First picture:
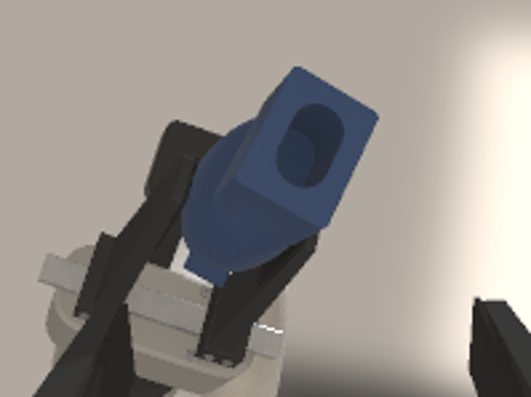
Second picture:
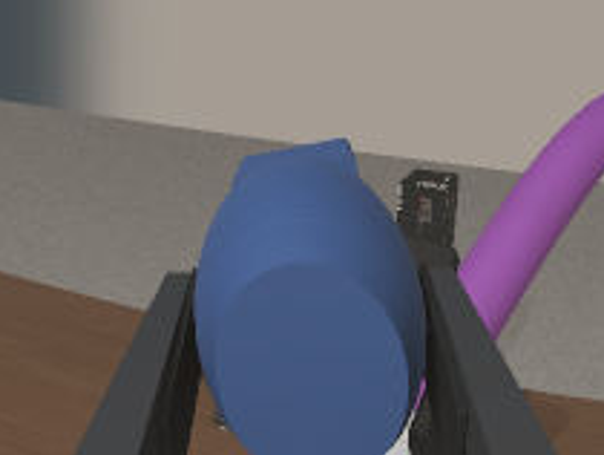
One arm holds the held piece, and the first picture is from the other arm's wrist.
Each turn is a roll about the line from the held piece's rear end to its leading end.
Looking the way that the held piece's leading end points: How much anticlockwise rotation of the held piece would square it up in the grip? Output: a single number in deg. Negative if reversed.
-10

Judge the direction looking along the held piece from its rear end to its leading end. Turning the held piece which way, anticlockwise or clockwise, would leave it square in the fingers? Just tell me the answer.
Clockwise

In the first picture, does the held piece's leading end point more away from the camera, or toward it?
Toward

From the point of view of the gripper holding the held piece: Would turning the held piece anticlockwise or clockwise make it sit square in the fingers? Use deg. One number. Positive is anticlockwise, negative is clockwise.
-10

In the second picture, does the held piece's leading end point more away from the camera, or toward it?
Away
